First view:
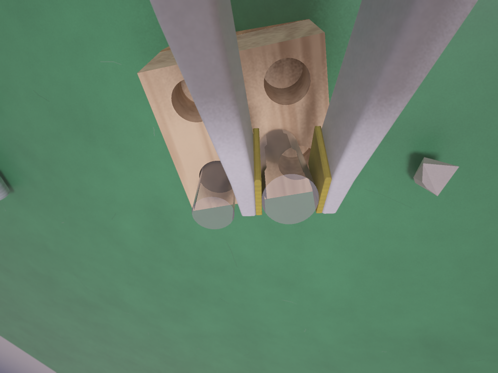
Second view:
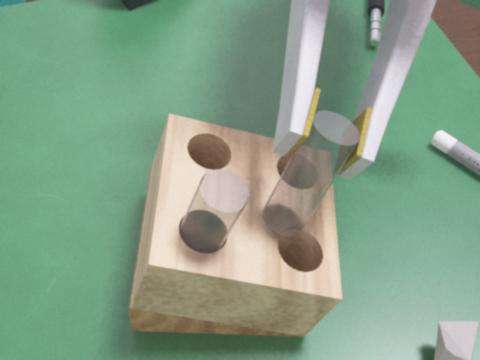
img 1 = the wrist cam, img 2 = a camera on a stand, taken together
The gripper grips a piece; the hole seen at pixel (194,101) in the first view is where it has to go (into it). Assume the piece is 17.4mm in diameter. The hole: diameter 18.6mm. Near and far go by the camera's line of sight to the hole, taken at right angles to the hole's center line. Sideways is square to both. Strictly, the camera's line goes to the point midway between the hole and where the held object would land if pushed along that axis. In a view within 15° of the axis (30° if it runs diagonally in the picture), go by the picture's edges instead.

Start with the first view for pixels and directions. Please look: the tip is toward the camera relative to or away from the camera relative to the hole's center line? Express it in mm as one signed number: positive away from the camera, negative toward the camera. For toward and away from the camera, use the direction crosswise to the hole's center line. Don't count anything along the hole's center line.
17.4
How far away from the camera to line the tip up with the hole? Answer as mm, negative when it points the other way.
-17.4
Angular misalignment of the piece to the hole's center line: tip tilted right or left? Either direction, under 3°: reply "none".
none
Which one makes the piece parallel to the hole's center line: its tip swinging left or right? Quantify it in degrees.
1.4° left
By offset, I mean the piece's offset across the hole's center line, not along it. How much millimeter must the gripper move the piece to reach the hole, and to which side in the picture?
37.3 mm to the left
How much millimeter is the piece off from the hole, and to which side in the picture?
37.3 mm to the right
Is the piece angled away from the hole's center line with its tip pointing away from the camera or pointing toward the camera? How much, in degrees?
9.2° away
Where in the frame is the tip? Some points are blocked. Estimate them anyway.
[278, 147]
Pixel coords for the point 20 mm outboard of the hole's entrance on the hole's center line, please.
[185, 121]
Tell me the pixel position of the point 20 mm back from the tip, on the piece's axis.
[282, 164]
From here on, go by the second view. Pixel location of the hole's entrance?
[209, 151]
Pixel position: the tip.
[282, 220]
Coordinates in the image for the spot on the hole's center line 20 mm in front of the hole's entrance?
[223, 119]
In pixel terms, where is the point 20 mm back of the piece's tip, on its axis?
[302, 185]
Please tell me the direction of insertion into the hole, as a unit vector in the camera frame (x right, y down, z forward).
[-0.31, 0.58, 0.76]
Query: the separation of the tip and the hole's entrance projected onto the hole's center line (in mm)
1.4
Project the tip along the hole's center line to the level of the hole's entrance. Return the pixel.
[281, 222]
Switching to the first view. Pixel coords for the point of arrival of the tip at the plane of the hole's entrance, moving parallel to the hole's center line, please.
[278, 146]
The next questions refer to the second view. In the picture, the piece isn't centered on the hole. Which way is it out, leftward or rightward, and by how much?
Rightward, 38.5 mm
